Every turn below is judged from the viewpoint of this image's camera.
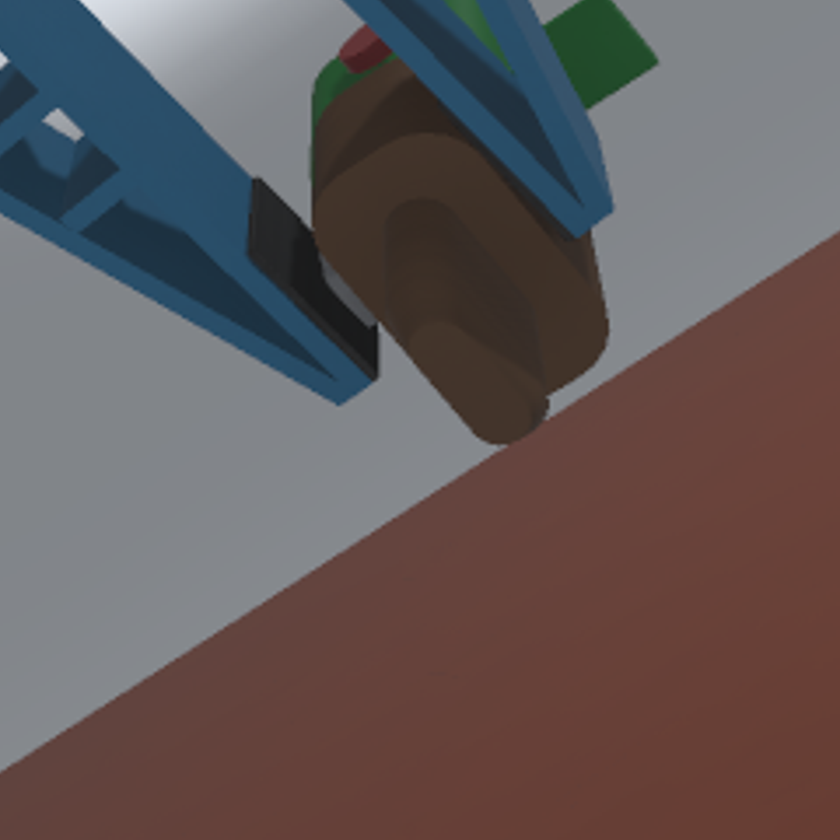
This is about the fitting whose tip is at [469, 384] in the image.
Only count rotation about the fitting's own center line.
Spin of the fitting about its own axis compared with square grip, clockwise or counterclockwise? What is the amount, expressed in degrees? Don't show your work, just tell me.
4.0 deg clockwise
